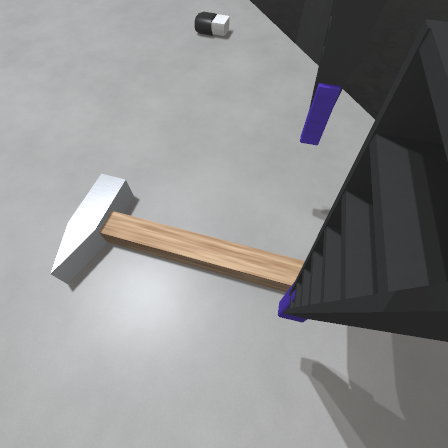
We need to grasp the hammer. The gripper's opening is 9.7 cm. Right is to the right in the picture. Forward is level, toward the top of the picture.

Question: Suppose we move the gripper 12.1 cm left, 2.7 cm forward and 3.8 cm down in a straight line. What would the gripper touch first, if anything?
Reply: Nothing
